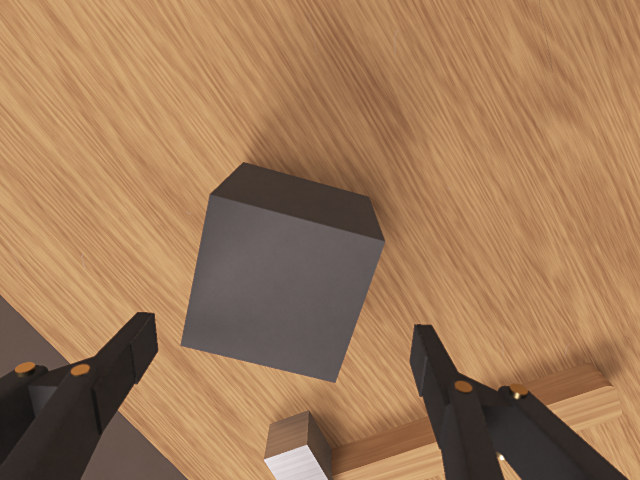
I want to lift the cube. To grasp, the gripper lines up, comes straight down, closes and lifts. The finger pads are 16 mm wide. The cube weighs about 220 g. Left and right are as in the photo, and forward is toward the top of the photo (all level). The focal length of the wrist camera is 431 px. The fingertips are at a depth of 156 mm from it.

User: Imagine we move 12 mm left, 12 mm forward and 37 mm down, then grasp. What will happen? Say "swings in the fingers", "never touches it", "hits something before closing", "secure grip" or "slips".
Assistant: secure grip
